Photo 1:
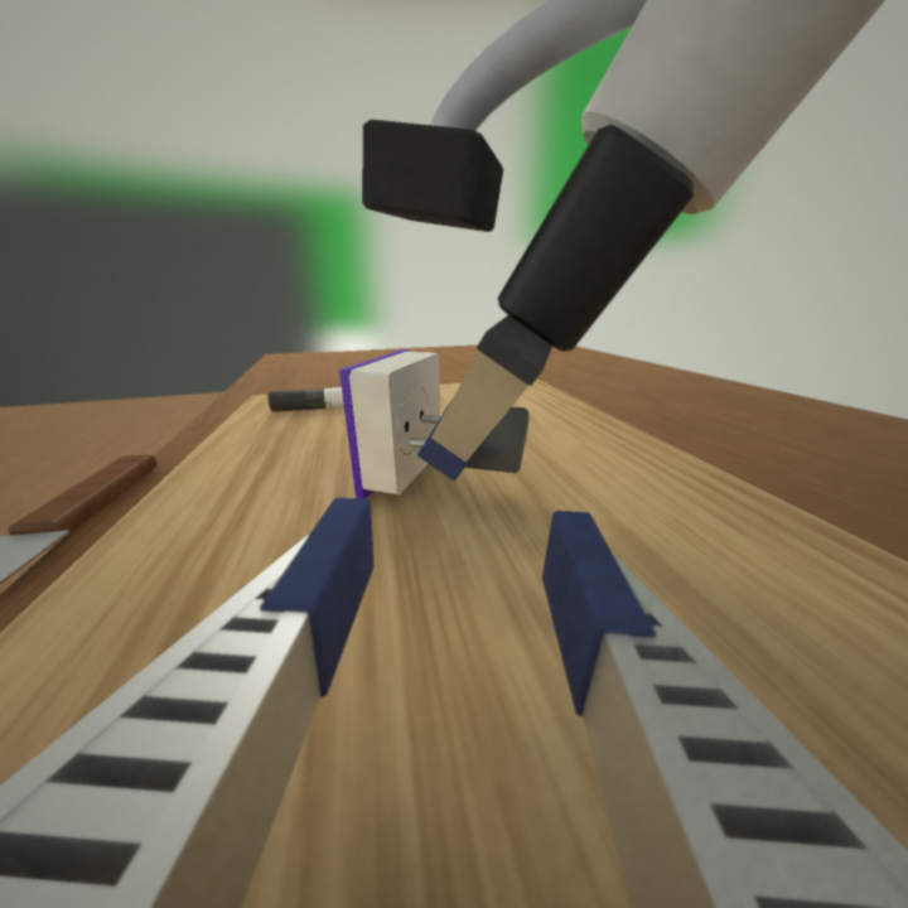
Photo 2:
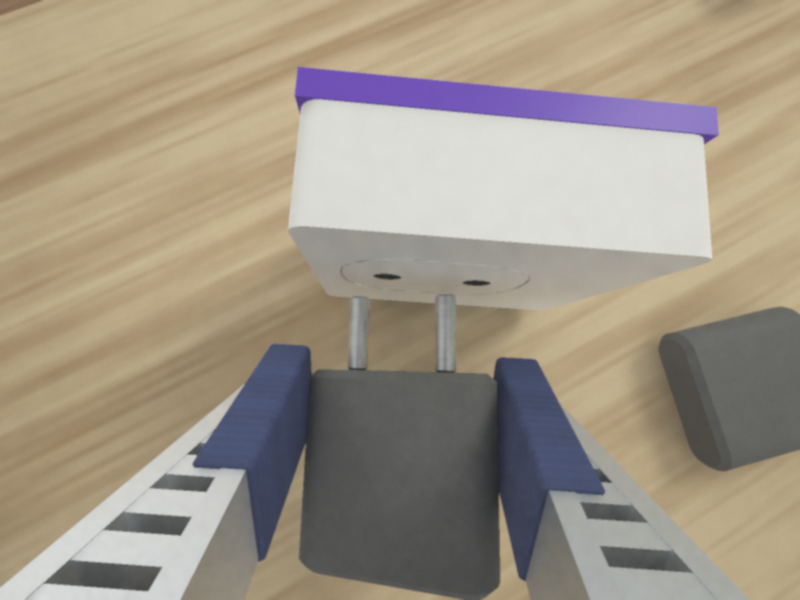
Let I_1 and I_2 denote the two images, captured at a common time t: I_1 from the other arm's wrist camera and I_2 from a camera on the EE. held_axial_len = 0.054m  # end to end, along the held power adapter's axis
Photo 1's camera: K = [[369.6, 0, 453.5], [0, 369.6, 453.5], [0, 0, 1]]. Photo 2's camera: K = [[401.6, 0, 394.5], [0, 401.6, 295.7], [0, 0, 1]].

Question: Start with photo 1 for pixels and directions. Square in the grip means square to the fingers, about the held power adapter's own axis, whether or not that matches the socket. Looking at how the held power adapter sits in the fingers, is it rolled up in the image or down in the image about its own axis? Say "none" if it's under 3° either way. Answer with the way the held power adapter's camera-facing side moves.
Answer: down

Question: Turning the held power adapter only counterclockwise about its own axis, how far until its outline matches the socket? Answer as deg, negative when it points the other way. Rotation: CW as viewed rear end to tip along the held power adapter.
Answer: -19

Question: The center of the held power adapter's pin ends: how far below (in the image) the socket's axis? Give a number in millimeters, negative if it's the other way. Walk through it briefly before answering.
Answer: Tip at (416, 430), socket at (414, 420)
Gap along the axis ≈ 3.5 mm
Pushed straight in, it lands at (410, 429)
Its miss has a component of 9.0 px down in the image
Scale that way ≈ 1.96 px/mm
Offset = 9.0 / 1.96 = 4.6 mm
Answer: 4.6

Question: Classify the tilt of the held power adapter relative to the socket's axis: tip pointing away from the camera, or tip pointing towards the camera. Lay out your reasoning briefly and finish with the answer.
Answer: If it were straight, the held power adapter would be seen about 67° from end-on
It's seen about 69° from end-on
Its rear end leans 69 - 67 = 2° away from the camera, so its tip points towards the camera
Answer: towards

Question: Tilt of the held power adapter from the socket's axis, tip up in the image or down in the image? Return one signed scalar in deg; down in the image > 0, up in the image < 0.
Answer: 1

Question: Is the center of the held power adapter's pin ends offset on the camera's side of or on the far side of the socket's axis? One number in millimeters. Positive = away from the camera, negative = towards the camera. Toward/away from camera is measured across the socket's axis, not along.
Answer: -4.8

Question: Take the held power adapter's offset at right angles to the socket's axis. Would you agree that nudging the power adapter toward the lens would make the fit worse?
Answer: Yes

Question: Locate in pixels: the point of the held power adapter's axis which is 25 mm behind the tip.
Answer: (464, 434)

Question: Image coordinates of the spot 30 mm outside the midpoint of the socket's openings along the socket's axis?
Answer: (470, 426)

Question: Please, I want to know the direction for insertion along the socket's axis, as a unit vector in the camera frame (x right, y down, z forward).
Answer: [-0.95, -0.12, 0.29]

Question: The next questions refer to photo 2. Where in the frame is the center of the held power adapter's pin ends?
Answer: (401, 296)

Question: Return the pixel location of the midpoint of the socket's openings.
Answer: (432, 280)

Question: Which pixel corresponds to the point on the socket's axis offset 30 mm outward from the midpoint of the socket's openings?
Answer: (425, 427)

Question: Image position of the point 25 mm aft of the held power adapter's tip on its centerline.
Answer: (398, 416)

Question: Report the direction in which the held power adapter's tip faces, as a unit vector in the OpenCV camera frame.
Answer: [0.02, -0.98, 0.17]

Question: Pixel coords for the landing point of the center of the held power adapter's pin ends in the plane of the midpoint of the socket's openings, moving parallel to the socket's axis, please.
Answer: (402, 280)
